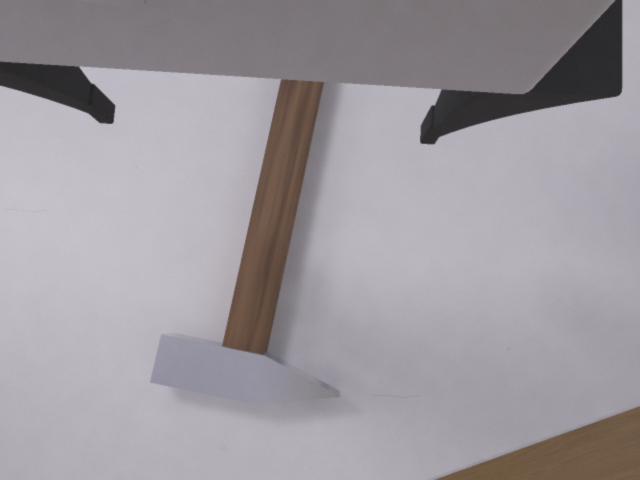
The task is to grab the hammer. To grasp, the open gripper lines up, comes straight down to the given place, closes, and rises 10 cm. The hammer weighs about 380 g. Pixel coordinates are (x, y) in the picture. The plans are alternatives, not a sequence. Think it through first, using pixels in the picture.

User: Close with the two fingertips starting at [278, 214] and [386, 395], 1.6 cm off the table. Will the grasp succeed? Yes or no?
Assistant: Way in: a finger hits the hammer at [268, 208].
Answer: No

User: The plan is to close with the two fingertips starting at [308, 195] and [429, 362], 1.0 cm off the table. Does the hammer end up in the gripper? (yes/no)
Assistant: Way in: a finger hits the hammer at [298, 188].
Answer: no

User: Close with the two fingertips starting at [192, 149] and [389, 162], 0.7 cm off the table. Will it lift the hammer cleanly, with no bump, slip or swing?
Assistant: Way in: clear.
The fingers overlap it by 1.1 cm from their tips.
Width at the pads: 2.2 cm
Once gripped, the pads press on it about 10° from head-on.
Weight: about 380 g
Center of mass: [239, 346], 10.6 cm horizontally from the middle of where it's gripped
That's more twist than the pads can resist.
Answer: No

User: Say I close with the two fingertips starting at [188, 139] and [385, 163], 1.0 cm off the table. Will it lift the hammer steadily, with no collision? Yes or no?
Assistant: Way in: clear.
The fingers overlap it by 0.8 cm from their tips.
Width at the pads: 2.1 cm
Once gripped, the pads press on it head-on.
Weight: about 380 g
Center of mass: [239, 346], 10.8 cm horizontally from the middle of where it's gripped
That's more twist than the pads can resist.
Answer: No

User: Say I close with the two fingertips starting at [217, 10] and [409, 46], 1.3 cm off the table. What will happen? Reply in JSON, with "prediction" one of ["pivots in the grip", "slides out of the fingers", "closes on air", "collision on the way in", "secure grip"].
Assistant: Way in: clear.
The fingers overlap it by 0.5 cm from their tips.
Width at the pads: 2.1 cm
Once gripped, the pads press on it head-on.
Weight: about 380 g
Center of mass: [239, 346], 17.8 cm horizontally from the middle of where it's gripped
That's more twist than the pads can resist.
Answer: {"prediction": "pivots in the grip"}
